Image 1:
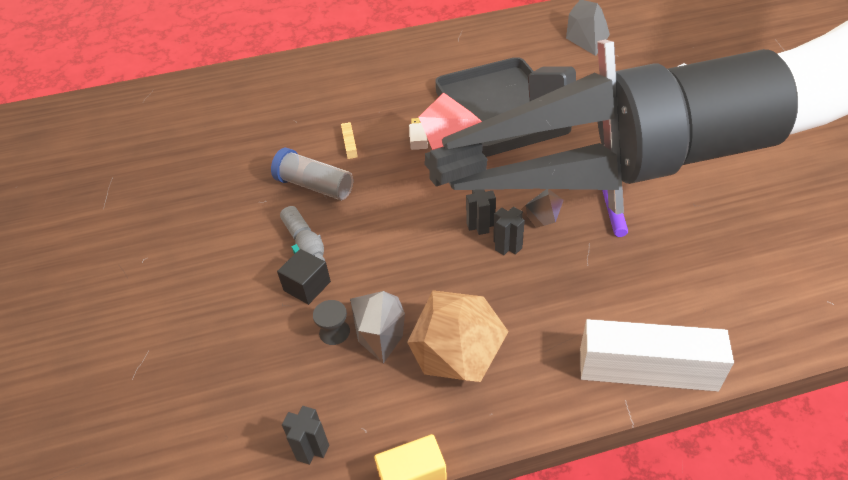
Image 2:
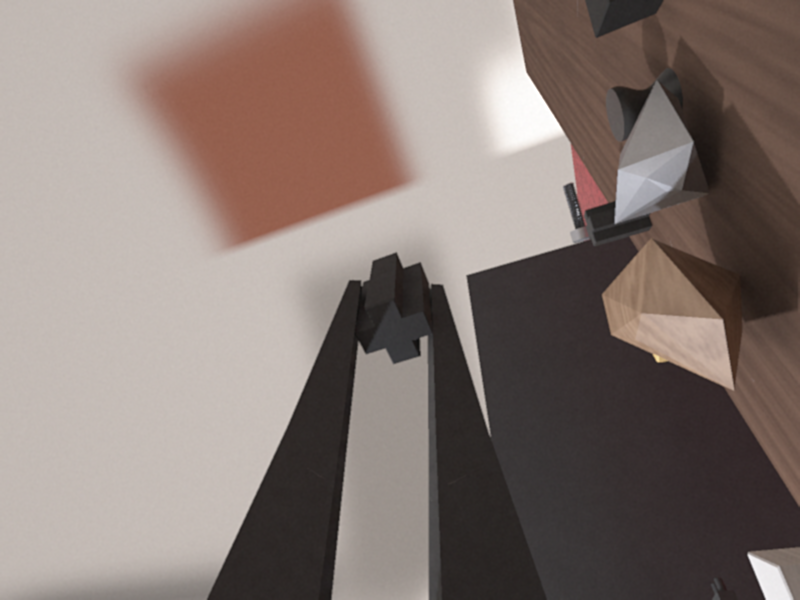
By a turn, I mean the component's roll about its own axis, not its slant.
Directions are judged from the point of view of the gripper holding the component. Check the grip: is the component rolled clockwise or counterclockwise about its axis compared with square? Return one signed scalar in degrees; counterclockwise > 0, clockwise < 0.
24
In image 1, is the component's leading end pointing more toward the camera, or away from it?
toward
